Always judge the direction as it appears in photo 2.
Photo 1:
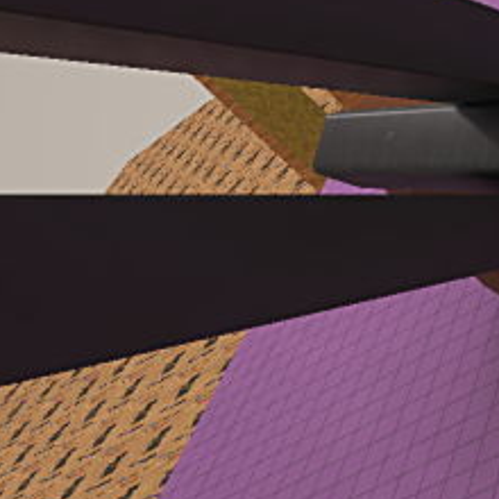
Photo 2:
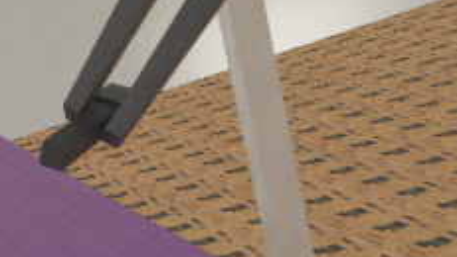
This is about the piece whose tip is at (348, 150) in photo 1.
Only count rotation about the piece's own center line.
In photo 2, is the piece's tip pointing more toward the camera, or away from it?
Toward

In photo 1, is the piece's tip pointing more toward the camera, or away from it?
Away

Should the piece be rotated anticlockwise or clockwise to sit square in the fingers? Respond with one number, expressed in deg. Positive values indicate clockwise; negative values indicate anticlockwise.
+16
